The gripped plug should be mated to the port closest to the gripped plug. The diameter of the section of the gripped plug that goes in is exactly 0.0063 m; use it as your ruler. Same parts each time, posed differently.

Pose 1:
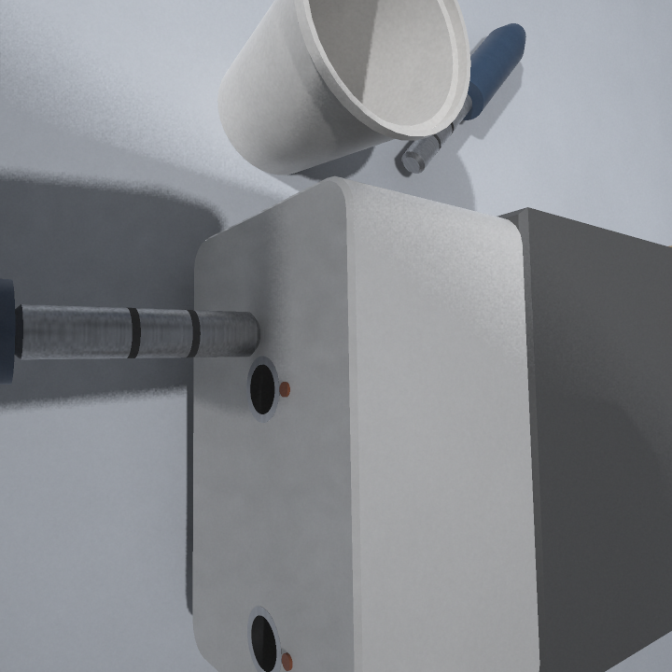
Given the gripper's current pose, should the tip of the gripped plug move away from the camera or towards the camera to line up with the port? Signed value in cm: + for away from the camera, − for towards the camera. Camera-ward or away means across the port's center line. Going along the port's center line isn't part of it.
-0.22
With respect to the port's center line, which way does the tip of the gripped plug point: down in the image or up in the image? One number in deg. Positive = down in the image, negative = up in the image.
-1

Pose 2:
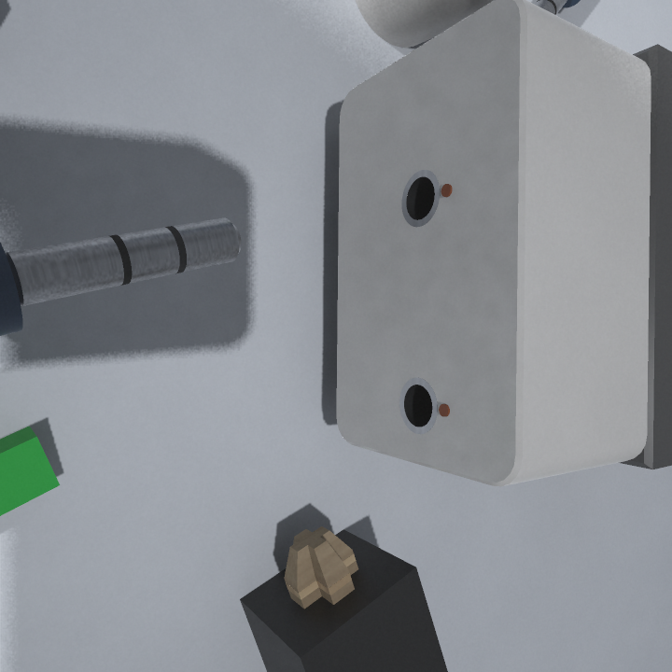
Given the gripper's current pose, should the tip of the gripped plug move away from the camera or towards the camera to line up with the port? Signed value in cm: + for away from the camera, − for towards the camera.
-0.50
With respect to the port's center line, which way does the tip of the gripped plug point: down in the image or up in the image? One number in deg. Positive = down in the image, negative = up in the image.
-14
